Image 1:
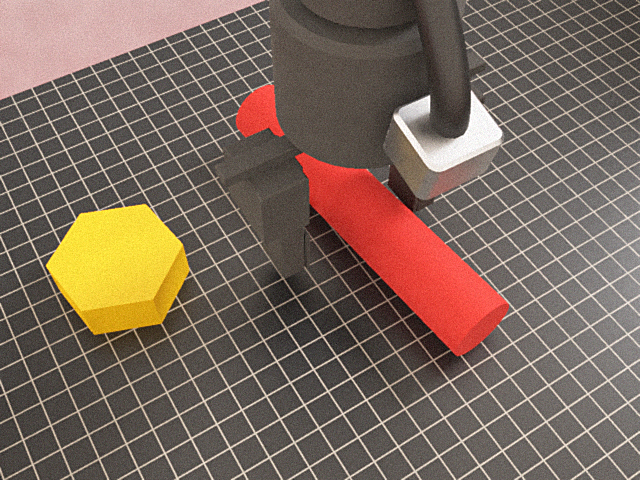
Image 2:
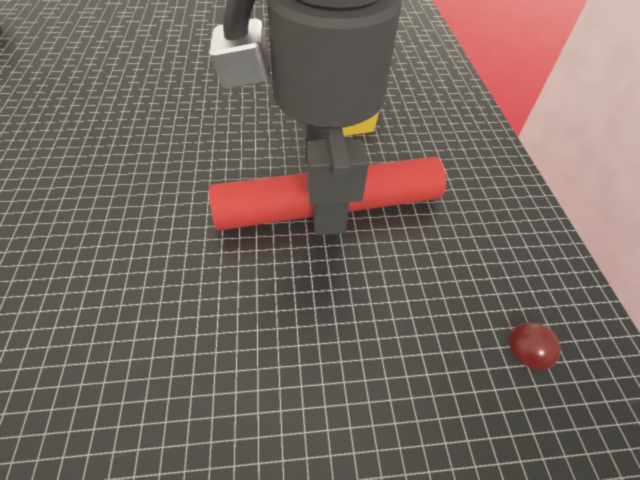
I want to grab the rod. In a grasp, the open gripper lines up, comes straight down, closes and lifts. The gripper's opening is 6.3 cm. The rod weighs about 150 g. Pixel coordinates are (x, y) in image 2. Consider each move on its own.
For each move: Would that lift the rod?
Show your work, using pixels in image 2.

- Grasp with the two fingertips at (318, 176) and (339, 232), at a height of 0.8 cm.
Way in: clear.
The fingers overlap it by 2.7 cm from their tips.
Width at the pads: 3.4 cm
Once gripped, the pads press on it head-on.
Weight: about 150 g
Center of mass: (329, 192), 0.1 cm horizontally from the middle of where it's gripped
The pads can hold that.
Answer: Yes

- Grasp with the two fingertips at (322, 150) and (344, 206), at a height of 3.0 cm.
Way in: clear.
The fingers overlap it by 0.5 cm from their tips.
They meet a corner or a slope.
That's too steep for friction to hold.
Answer: No

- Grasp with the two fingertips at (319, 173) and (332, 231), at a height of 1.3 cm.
Way in: clear.
The fingers overlap it by 2.2 cm from their tips.
Width at the pads: 3.4 cm
Once gripped, the pads press on it head-on.
Weight: about 150 g
Center of mass: (329, 192), 0.3 cm horizontally from the middle of where it's gripped
The pads can hold that.
Answer: Yes

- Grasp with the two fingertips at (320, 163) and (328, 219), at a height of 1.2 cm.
Way in: clear.
The fingers overlap it by 2.2 cm from their tips.
Width at the pads: 3.5 cm
Once gripped, the pads press on it head-on.
Weight: about 150 g
Center of mass: (329, 192), 0.3 cm horizontally from the middle of where it's gripped
The pads can hold that.
Answer: Yes

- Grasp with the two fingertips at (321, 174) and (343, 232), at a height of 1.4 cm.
Way in: clear.
The fingers overlap it by 2.0 cm from their tips.
Width at the pads: 3.3 cm
Once gripped, the pads press on it head-on.
Weight: about 150 g
Center of mass: (329, 192), 0.0 cm horizontally from the middle of where it's gripped
The pads can hold that.
Answer: Yes
